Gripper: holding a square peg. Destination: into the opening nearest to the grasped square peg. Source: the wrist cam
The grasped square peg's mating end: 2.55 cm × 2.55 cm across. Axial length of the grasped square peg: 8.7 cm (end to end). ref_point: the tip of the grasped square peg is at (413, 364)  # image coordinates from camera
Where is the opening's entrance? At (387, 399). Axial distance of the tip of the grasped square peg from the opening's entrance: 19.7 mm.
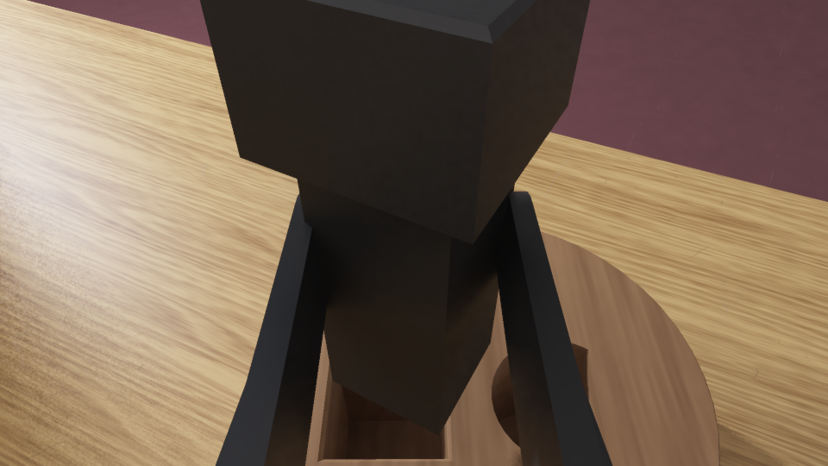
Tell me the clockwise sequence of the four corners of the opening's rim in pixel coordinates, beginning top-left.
(334, 350), (443, 349), (448, 457), (322, 457)
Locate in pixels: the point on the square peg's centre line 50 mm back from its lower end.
(413, 187)
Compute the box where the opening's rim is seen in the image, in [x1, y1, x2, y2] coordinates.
[322, 349, 448, 457]
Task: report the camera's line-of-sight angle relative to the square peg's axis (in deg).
34°
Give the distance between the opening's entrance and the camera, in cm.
14.8 cm
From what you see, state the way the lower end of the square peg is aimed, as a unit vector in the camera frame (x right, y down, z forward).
[0.00, 0.73, 0.68]
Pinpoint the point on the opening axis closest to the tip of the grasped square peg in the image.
(382, 356)
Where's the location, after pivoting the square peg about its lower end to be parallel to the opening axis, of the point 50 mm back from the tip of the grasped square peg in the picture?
(409, 195)
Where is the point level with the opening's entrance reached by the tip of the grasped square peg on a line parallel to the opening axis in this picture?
(415, 407)
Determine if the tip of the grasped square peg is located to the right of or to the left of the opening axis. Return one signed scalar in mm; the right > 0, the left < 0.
7
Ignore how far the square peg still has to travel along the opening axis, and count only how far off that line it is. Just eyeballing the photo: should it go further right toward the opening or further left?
It should go further left.
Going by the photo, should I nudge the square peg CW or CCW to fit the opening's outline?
Nudge it 29° CCW.
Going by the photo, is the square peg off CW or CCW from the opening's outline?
It's off 29° CW.
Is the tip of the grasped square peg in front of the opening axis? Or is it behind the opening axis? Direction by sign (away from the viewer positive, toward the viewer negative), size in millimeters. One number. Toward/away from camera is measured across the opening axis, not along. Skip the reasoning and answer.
-3
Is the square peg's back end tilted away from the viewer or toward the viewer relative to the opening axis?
away
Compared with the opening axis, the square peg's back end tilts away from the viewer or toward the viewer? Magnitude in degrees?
away, 2°
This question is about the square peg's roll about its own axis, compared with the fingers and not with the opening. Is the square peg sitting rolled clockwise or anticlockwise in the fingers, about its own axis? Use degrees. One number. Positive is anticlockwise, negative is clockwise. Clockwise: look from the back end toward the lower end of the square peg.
-29
